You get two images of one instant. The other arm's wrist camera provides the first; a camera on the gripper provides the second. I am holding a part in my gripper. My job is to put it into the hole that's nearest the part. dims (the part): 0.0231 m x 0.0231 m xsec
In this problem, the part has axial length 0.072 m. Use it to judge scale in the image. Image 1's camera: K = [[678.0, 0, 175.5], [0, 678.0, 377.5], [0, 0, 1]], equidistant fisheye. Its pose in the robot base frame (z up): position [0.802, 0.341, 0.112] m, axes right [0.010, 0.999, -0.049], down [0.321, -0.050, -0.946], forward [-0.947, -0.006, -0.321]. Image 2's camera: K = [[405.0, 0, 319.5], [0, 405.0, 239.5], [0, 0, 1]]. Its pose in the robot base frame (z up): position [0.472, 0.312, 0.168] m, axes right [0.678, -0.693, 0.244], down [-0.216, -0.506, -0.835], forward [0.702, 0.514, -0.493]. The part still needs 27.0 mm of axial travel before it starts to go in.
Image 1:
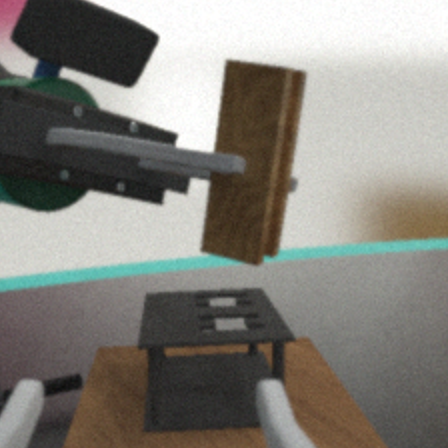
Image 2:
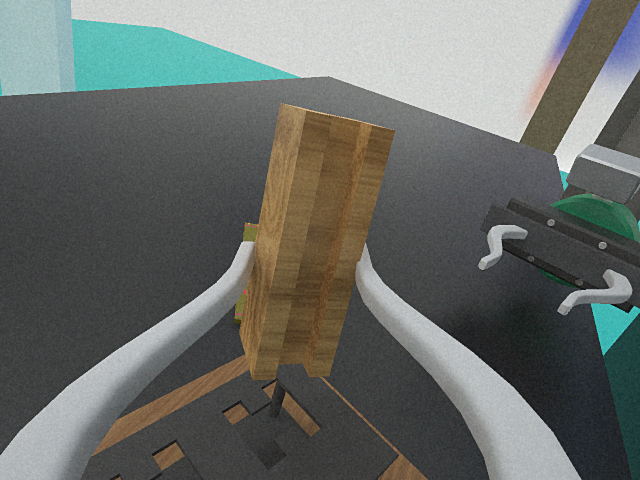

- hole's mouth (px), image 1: x=230, y=321
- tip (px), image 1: x=240, y=253
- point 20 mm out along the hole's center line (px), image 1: x=228, y=271
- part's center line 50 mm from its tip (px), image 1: x=259, y=124
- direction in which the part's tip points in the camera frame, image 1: [-0.11, 0.89, 0.44]
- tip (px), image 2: x=282, y=353
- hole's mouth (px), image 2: x=273, y=419
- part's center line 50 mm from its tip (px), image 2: x=316, y=199
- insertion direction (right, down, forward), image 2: [-0.24, 0.84, 0.49]
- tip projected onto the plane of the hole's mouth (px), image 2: x=266, y=408
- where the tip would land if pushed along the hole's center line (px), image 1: x=241, y=321

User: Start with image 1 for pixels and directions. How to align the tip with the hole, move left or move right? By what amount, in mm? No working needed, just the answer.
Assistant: left, 4 mm

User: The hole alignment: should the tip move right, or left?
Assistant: left

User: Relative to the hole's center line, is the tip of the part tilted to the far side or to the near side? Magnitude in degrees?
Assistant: far side, 7 degrees

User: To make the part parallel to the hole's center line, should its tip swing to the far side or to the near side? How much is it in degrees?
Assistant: near side, 7 degrees

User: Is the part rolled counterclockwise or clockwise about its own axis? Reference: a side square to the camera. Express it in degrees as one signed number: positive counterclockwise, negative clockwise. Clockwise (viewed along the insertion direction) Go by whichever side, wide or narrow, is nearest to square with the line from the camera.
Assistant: -21

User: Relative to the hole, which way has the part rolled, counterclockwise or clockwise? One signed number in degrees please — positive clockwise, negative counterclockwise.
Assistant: +28

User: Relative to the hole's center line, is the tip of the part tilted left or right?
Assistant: left

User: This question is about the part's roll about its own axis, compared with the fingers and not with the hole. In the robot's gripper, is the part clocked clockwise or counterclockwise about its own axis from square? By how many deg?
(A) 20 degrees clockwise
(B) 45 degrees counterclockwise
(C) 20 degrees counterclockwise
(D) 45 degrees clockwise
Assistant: C

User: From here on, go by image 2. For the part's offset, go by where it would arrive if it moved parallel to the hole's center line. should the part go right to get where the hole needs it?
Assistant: yes

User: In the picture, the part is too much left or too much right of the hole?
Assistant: Too much left

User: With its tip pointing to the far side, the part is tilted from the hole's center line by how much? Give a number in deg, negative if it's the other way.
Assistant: -12
